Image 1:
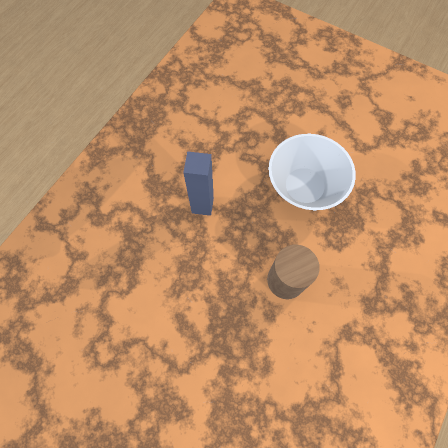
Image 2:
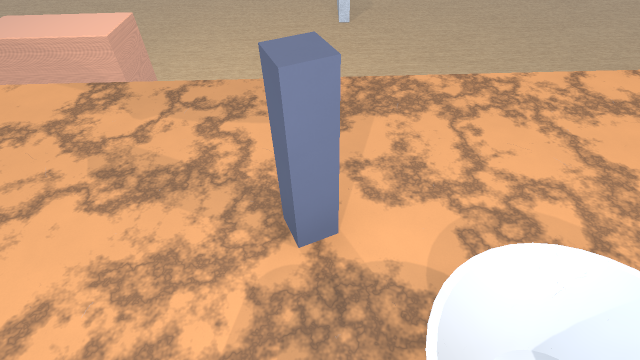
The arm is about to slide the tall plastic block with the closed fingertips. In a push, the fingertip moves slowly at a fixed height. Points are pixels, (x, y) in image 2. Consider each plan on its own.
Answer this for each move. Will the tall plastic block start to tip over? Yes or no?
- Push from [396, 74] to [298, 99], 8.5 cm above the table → Yes
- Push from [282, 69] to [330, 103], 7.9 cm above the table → Yes
